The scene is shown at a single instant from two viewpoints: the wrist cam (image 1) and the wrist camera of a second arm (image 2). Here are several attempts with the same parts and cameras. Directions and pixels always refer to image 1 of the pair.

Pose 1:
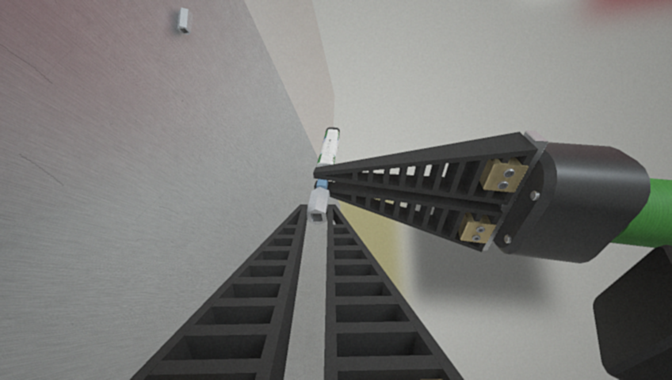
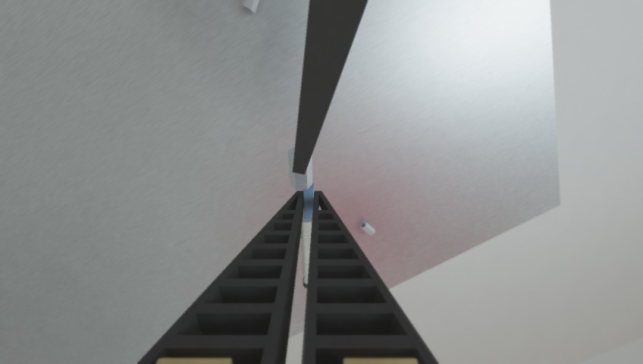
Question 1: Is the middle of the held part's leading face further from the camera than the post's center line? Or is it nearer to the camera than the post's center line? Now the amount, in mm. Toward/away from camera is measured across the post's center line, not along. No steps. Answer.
further, 4.4 mm
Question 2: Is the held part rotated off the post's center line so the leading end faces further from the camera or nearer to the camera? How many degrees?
0°

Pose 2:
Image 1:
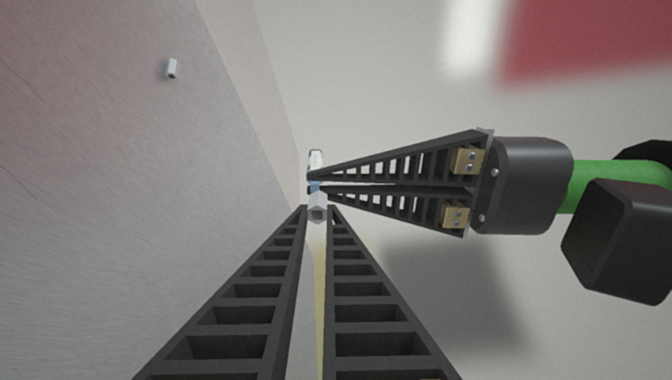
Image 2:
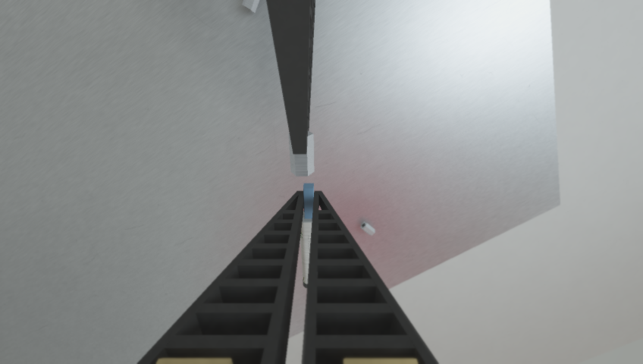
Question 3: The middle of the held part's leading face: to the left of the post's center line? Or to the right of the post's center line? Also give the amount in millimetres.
right, 2.8 mm
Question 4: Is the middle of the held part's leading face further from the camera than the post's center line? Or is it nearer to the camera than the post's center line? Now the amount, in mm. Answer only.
further, 3.0 mm
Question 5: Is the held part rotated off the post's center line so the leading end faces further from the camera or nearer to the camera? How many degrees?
0°

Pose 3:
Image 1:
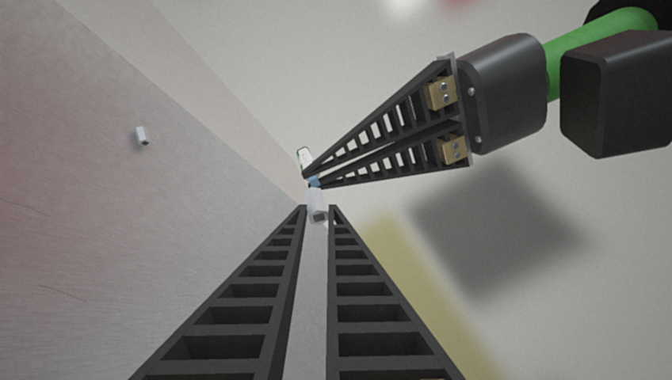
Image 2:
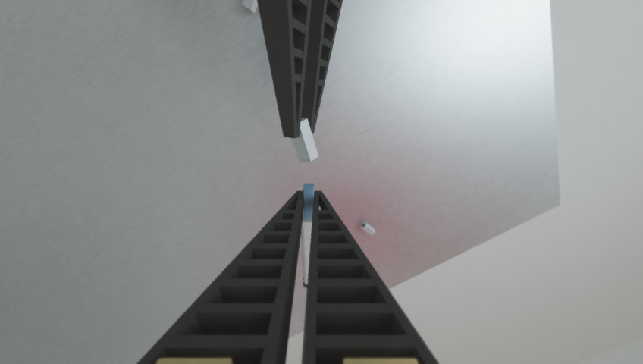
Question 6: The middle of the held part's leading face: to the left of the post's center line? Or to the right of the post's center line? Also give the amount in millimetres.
left, 3.6 mm
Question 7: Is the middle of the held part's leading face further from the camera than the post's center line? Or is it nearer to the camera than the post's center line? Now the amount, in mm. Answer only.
further, 0.5 mm
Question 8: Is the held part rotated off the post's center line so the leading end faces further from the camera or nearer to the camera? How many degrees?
nearer, 16°

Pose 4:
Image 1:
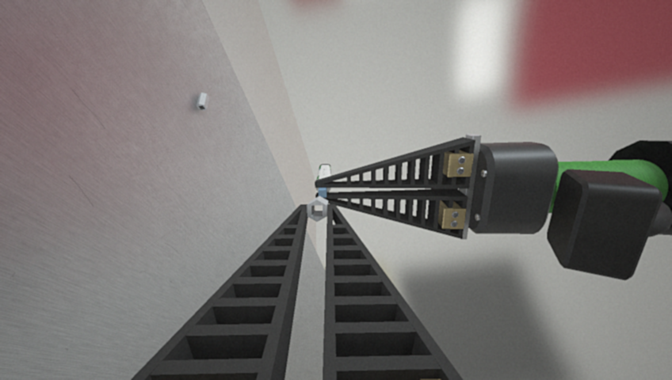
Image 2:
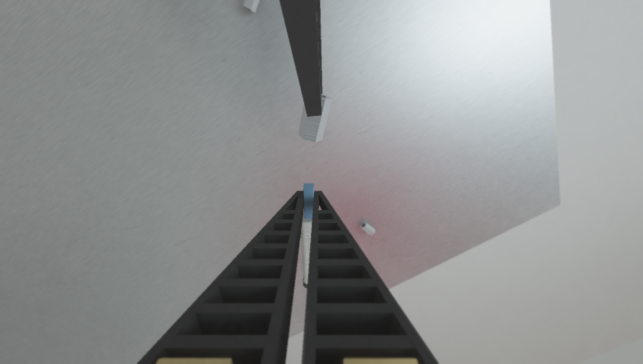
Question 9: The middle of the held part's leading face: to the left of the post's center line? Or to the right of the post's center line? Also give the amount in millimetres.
left, 1.0 mm
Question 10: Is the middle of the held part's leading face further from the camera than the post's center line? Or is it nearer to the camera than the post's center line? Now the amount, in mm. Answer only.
nearer, 1.5 mm
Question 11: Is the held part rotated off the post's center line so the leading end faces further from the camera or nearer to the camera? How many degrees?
further, 13°

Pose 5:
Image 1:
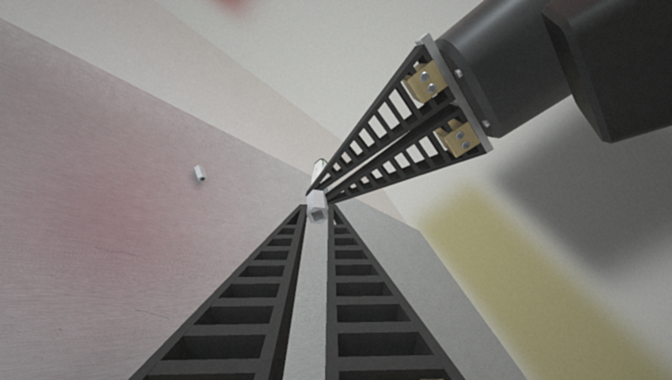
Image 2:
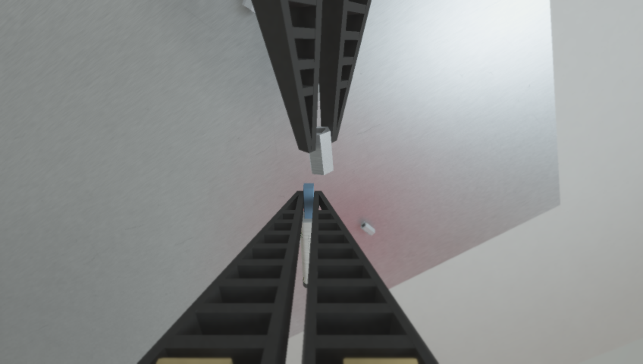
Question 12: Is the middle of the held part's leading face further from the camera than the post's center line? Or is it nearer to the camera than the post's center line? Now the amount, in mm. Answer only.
nearer, 10.9 mm
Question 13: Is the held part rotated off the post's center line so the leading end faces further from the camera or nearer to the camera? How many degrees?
nearer, 2°
